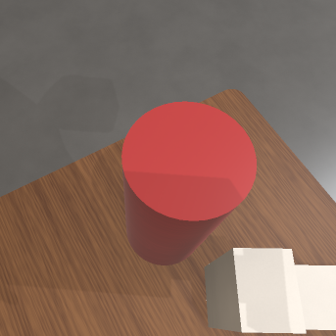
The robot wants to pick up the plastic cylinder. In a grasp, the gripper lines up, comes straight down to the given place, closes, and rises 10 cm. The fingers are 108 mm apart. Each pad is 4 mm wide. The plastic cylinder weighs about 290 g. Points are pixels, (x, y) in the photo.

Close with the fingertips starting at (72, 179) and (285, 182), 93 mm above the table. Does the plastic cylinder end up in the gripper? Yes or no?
Yes
